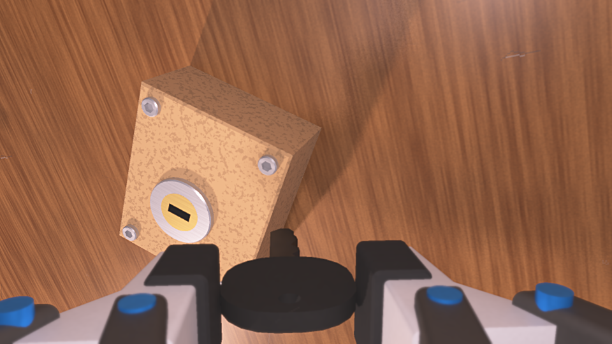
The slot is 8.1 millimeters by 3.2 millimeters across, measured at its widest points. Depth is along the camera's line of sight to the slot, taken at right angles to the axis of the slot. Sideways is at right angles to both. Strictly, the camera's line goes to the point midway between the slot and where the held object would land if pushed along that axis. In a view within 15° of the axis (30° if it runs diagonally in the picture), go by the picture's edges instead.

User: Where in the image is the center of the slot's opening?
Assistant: (179, 212)
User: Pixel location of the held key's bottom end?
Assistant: (284, 233)
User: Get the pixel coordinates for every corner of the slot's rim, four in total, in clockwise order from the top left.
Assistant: (169, 203), (190, 214), (188, 222), (167, 210)
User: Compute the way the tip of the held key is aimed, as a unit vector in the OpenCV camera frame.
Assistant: [-0.07, -0.18, 0.98]
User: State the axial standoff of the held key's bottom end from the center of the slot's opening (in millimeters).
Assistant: 8.3
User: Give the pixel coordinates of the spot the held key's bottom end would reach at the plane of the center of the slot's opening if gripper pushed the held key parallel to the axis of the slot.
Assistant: (295, 218)
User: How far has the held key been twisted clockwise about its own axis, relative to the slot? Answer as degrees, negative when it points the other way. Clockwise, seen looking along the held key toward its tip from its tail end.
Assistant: -21
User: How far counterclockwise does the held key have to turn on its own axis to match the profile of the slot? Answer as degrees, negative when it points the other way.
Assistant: -21
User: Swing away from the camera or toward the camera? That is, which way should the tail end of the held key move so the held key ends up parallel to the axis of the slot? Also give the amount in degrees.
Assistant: 27 deg away
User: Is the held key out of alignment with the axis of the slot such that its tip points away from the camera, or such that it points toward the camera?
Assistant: away
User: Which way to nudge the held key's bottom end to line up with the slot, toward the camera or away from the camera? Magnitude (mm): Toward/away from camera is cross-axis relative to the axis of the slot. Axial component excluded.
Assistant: 31.2 mm away
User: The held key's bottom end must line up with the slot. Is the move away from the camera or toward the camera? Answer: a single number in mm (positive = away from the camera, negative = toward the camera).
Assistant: 31.2
